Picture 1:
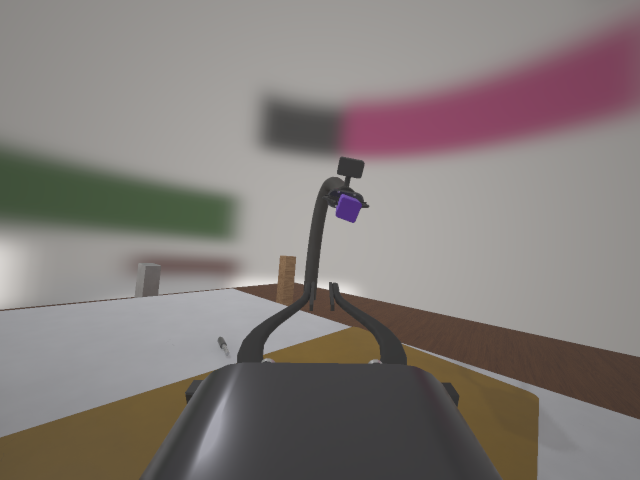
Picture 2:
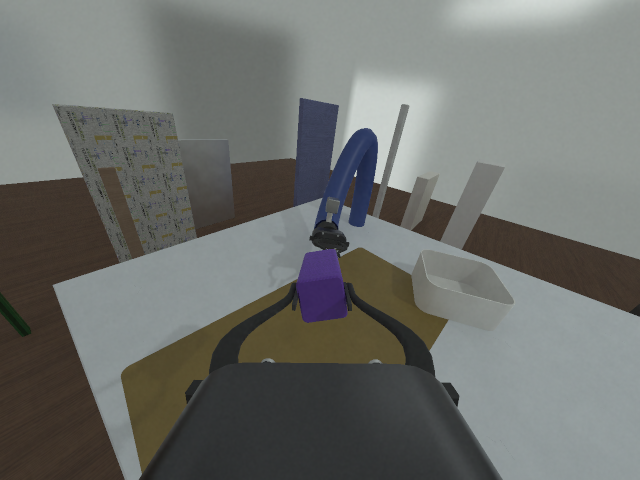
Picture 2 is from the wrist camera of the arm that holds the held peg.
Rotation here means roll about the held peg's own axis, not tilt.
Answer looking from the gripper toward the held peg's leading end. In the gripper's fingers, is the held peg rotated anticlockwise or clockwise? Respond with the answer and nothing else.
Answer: anticlockwise
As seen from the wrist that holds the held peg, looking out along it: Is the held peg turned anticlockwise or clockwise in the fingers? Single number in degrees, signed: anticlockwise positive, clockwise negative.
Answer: 9.2
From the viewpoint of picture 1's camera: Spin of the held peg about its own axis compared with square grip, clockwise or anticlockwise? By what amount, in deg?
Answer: 9.2° clockwise
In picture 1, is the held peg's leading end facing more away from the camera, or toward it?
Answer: toward
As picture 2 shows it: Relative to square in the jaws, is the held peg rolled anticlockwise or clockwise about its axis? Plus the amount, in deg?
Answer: 9.2° anticlockwise
